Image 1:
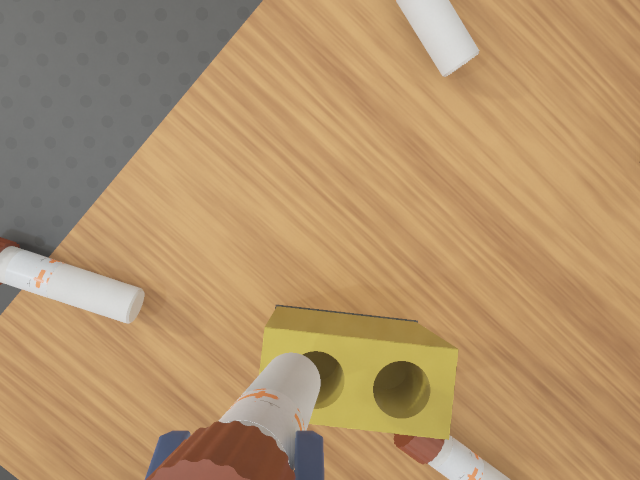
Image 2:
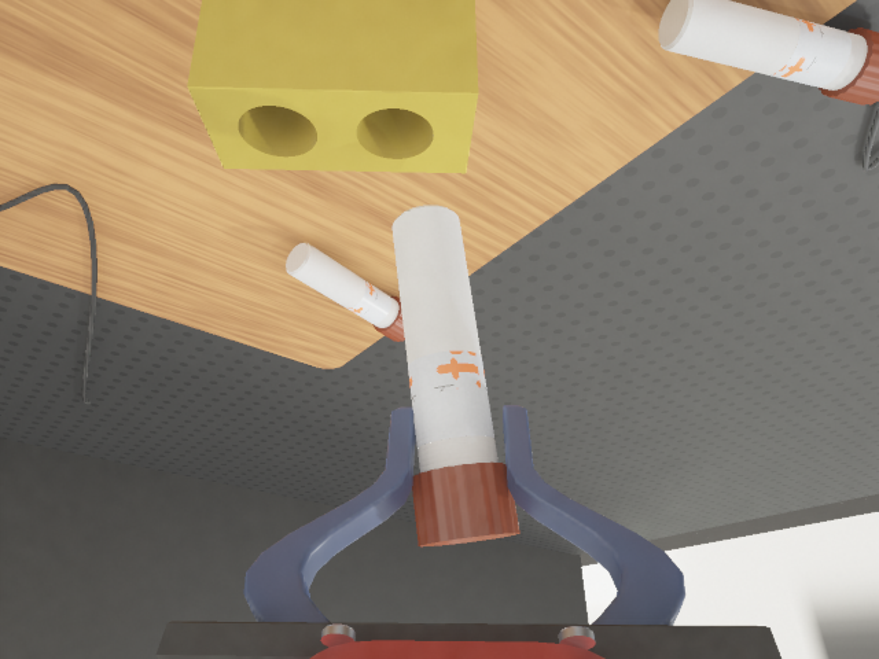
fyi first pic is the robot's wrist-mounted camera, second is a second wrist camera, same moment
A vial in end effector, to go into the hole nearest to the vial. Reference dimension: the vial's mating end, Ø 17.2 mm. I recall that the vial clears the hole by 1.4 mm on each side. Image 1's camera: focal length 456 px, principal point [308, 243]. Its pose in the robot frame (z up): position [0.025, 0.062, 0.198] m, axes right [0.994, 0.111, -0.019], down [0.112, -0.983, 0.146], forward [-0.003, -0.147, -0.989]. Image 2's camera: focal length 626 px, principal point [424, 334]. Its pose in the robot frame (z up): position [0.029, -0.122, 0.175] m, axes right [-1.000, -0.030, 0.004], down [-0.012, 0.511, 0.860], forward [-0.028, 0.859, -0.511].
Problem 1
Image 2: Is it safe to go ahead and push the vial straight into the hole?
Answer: Not yet. Tilt the vial's back end 7 degrees left, pivoting on its leading end. Move the vial 8.0 mm left and 5.2 mm toward the camera. Then slide it straight in.
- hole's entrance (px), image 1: [315, 379]
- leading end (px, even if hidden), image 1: [292, 380]
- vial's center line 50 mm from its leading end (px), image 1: [251, 452]
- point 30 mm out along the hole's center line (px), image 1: [317, 409]
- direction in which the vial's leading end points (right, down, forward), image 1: [0.12, 0.03, 0.99]
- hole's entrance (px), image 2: [395, 135]
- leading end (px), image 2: [425, 222]
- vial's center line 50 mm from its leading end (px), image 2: [451, 412]
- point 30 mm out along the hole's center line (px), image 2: [392, 236]
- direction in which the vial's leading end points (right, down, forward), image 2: [-0.12, -0.93, 0.36]
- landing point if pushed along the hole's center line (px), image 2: [425, 148]
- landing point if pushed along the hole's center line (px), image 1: [294, 362]
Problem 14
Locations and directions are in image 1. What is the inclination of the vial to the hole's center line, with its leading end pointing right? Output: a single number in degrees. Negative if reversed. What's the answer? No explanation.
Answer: 7
